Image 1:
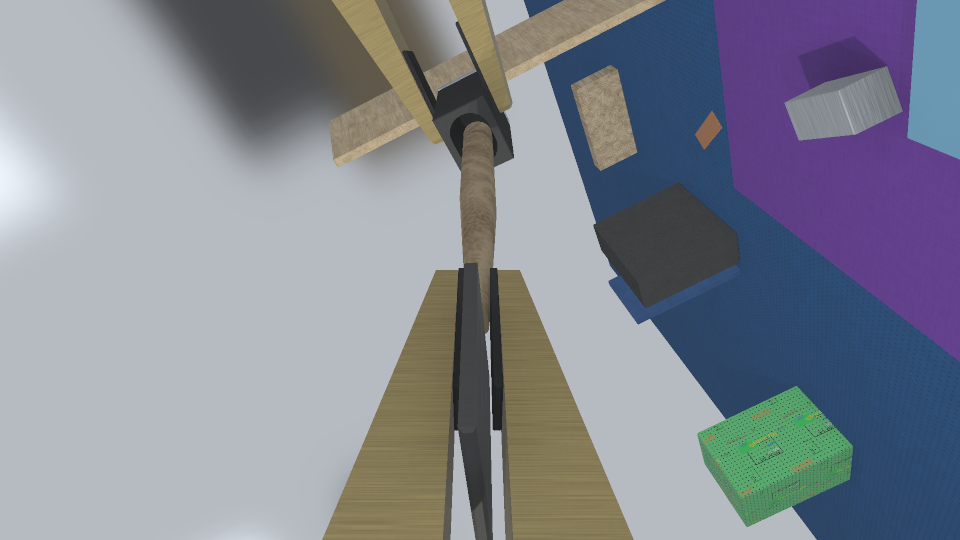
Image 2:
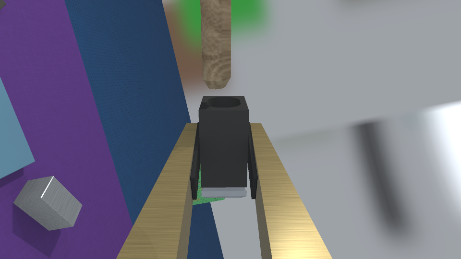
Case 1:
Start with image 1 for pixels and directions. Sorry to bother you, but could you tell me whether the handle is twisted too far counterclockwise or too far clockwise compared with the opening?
Clockwise
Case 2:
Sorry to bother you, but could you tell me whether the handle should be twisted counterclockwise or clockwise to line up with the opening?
Counterclockwise
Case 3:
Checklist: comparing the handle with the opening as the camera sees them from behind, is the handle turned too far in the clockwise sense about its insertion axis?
Yes
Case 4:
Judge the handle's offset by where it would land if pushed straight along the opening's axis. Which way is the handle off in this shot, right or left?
It's off to the right.
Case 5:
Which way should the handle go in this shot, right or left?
It should go left.
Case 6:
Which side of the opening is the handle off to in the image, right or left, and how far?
Right, 1.6 mm
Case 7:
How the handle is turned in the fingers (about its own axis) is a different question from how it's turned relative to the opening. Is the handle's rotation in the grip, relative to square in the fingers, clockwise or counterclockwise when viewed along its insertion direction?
Counterclockwise
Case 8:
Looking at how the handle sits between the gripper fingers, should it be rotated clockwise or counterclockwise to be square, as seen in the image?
Clockwise
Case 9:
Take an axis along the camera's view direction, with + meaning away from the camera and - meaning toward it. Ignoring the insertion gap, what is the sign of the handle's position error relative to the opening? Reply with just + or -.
-
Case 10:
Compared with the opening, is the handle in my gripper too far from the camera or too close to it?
It's too close to the camera.
